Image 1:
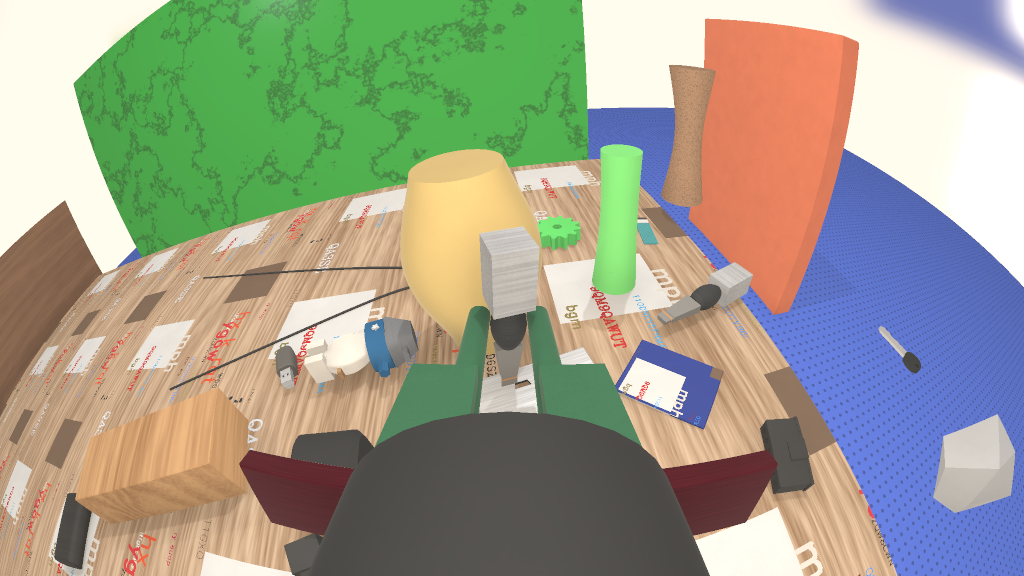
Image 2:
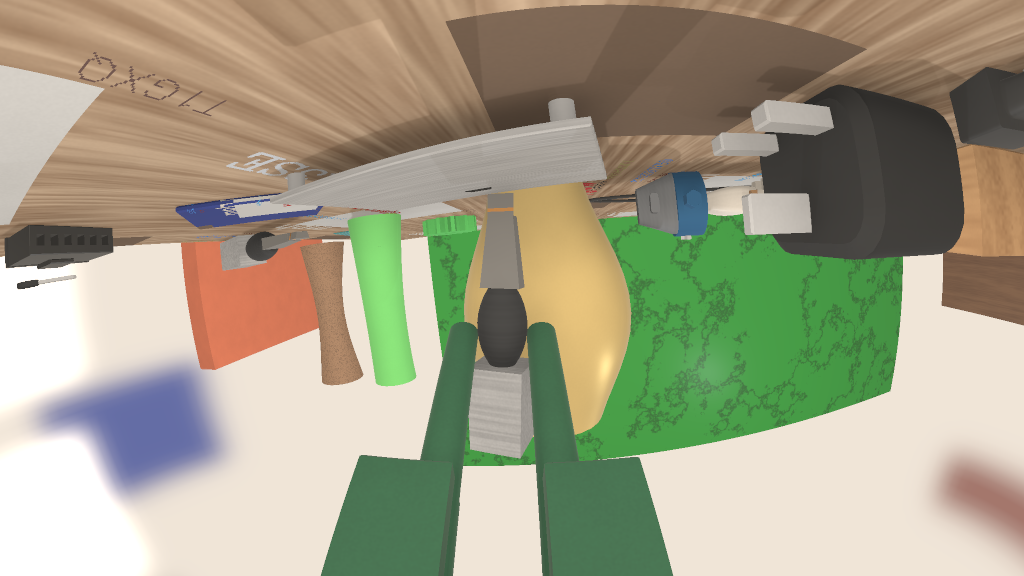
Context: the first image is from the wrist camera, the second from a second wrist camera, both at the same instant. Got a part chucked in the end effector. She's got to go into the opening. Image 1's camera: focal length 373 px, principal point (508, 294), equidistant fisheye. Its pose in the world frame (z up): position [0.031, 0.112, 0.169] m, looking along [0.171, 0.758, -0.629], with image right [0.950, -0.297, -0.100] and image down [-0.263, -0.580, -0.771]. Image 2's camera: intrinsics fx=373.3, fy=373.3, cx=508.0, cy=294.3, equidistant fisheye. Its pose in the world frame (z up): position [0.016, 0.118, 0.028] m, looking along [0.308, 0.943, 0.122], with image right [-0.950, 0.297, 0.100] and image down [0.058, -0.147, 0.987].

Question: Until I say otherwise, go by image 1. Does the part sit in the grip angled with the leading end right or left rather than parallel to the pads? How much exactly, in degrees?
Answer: 0°
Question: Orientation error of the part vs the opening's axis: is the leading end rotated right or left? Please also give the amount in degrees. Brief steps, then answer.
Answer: Leading end at (508, 382)
50 mm back along its center line: (508, 313)
If it were straight, that would be at (497, 314)
The difference has a component of 11.3 px right
At about 2.26 px/mm, that's 11.3 / 2.26 = 5.0 mm
Its tail end leans asin(5.0 / 50) = 6° that way, so its leading end points left
So: Left, 6°
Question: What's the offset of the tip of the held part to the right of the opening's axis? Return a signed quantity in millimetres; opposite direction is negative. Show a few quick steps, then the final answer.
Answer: Leading end at (508, 382), opening at (522, 383)
Gap along the axis ≈ 2.2 mm
Pushed straight in, it lands at (508, 385)
Its miss has a component of 13.3 px left
Scale that way ≈ 1.85 px/mm
Offset = 13.3 / 1.85 = 7.2 mm
So: -7.2
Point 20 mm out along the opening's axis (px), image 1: (519, 360)
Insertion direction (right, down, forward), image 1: [0.10, 0.77, 0.63]
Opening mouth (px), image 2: (479, 189)
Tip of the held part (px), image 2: (502, 194)
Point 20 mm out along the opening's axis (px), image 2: (485, 250)
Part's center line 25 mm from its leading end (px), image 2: (502, 270)
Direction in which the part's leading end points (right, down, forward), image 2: [0.00, -0.99, -0.13]
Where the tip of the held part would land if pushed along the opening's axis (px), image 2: (501, 187)
